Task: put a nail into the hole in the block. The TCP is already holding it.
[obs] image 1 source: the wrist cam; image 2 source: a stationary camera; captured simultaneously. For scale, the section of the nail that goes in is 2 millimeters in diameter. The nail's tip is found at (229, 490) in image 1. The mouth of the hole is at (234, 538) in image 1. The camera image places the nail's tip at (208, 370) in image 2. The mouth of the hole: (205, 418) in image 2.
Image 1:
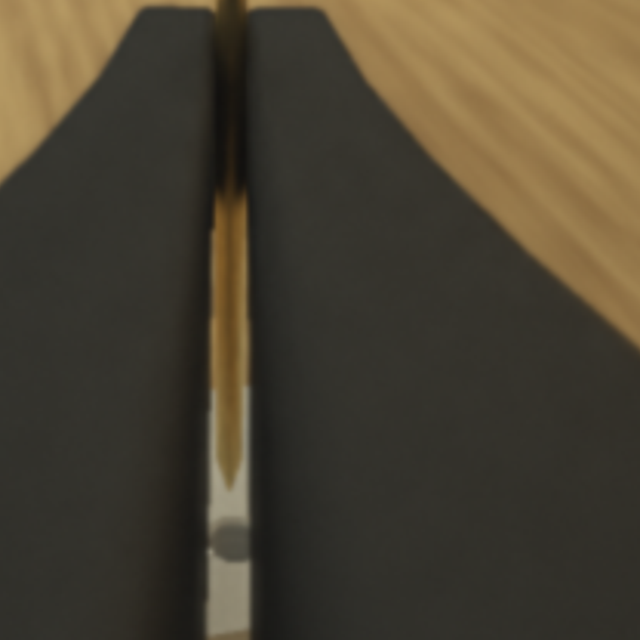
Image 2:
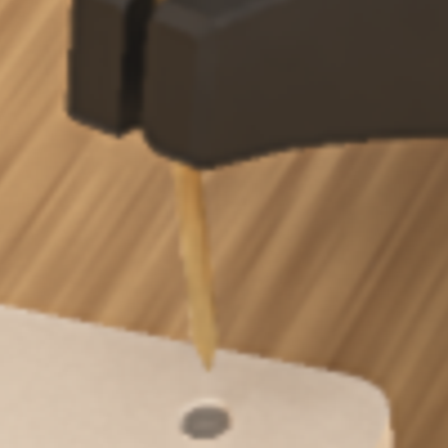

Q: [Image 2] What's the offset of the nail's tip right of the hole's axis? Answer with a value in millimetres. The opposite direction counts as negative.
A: 0.6
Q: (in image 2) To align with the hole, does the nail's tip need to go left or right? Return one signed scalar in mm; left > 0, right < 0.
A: 0.6
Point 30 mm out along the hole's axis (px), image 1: (236, 175)
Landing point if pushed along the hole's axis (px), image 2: (213, 417)
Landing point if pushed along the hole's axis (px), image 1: (228, 543)
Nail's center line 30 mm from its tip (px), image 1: (230, 113)
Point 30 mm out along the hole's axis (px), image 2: (171, 106)
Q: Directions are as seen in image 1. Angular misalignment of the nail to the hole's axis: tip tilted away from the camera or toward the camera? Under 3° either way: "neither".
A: neither
